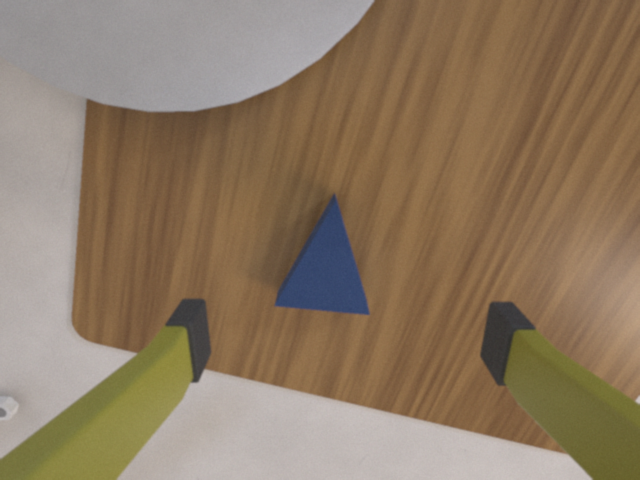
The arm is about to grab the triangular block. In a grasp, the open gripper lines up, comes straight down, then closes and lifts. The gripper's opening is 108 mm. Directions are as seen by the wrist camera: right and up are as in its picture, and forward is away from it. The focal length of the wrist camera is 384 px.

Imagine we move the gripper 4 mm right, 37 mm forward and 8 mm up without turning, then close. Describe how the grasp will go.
The fingers miss it, and close on air.
